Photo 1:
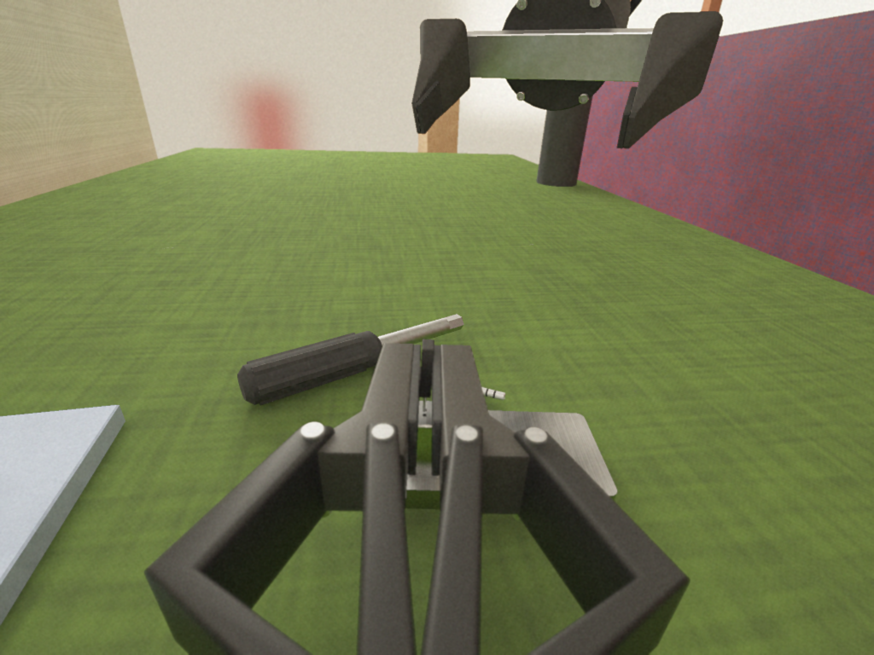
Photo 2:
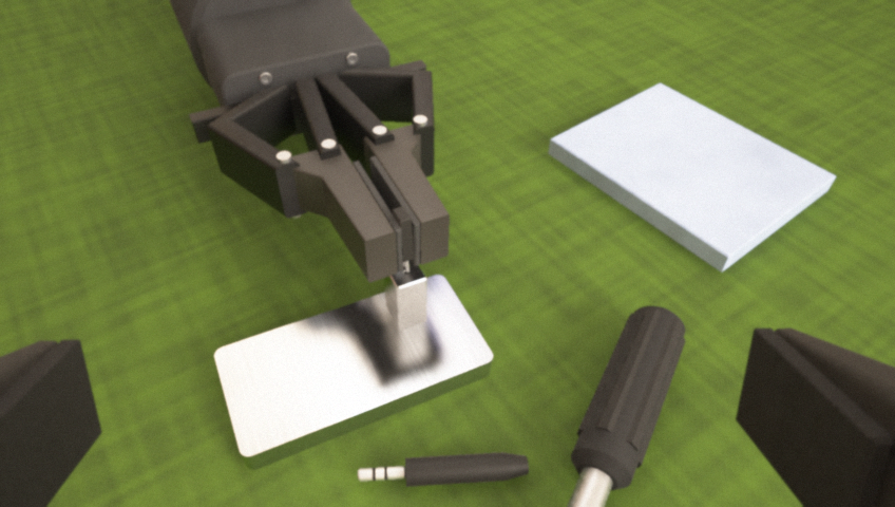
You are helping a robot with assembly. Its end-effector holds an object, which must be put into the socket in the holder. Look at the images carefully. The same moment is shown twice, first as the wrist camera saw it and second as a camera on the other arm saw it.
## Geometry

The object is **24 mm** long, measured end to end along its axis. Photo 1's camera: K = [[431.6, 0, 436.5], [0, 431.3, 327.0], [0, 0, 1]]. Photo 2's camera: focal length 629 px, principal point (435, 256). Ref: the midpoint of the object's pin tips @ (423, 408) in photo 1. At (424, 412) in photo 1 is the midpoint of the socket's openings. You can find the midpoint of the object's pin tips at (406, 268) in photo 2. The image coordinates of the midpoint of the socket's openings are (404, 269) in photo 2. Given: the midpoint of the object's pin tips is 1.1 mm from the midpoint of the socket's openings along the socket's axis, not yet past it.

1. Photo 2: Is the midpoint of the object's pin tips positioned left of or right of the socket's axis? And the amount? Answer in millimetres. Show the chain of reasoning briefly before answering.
Tip at (406, 268), socket at (404, 269)
Gap along the axis ≈ 1.1 mm
Pushed straight in, it lands at (406, 270)
Its miss has a component of 1.7 px right
Scale that way ≈ 3.1 px/mm
Offset = 1.7 / 3.1 = 0.5 mm
=> Right, 0.5 mm
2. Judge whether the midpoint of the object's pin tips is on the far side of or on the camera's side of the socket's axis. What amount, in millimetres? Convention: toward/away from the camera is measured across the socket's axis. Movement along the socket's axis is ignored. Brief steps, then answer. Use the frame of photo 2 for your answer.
Photo 2: tip at (406, 268), socket at (404, 269)
Photo 1: tip at (423, 408), socket at (424, 412)
Let g be the gap along the axis, d the offset away from photo 2's camera, and s the offset to the right in photo 2
s ≈ 0.5 mm
In photo 2 it looks 0.4 mm out along the axis: 0.67 g + 0.74 d = 0.4
In photo 1 it looks 1.3 mm out along the axis: 0.78 g - 0.58 d + 0.24 s = 1.3
Solving: g = 1.1 mm, d = -0.5 mm
=> Camera's side, 0.5 mm
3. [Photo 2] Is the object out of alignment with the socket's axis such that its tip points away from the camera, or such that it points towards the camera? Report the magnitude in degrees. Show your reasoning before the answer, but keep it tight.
Tip at (406, 268)
20 mm back along its center line: (402, 223)
If it were straight, that would be at (404, 223)
The difference has a component of 0.5 px towards the camera
At about 2.31 px/mm, that's 0.5 / 2.31 = 0.2 mm
Its back end leans asin(0.2 / 20) = 1° that way, so its tip points away from the camera
=> Away, 1°
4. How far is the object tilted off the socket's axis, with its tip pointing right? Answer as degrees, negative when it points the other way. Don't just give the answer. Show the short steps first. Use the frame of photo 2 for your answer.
Tip at (406, 268)
20 mm back along its center line: (402, 223)
If it were straight, that would be at (404, 223)
The difference has a component of 2.1 px left
At about 3.36 px/mm, that's 2.1 / 3.36 = 0.6 mm
Its back end leans asin(0.6 / 20) = 2° that way, so its tip points right
=> 2
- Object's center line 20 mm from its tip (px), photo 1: (427, 356)
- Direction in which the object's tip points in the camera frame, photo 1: [-0.07, 0.88, 0.47]
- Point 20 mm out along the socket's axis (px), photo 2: (402, 224)
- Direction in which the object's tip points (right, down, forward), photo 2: [0.02, 0.68, 0.74]
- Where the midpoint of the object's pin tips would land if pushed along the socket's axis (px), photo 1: (423, 411)
